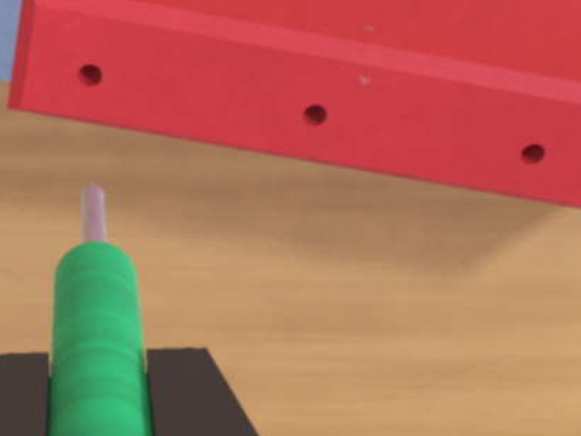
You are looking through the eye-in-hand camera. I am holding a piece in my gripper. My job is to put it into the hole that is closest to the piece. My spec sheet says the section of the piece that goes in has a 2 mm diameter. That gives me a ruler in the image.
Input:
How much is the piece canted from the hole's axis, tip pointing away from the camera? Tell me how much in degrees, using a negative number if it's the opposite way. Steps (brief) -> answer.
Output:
Tip at [92, 184]
30 mm back along its center line: [96, 324]
If it were straight, that would be at [72, 405]
The difference has a component of 73.5 px towards the camera
At about 9.81 px/mm, that's 73.5 / 9.81 = 7.5 mm
Its tail end leans asin(7.5 / 30) = 14° that way, so its tip points away from the camera
Answer: 14
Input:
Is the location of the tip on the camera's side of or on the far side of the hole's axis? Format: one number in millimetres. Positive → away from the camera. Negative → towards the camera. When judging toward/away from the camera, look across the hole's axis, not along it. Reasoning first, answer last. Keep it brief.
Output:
Tip at [92, 184], hole at [90, 75]
Gap along the axis ≈ 16.0 mm
Pushed straight in, it lands at [100, 96]
Its miss has a component of 19.9 px away from the camera
Scale that way ≈ 8.65 px/mm
Offset = 19.9 / 8.65 = 2.3 mm
Answer: 2.3
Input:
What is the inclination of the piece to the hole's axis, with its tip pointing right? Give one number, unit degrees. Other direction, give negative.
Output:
-2
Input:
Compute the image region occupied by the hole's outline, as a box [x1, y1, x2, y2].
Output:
[77, 64, 102, 86]
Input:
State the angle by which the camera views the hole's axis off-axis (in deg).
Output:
30°
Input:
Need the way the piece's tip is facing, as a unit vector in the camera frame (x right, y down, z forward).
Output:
[-0.02, -0.48, 0.88]
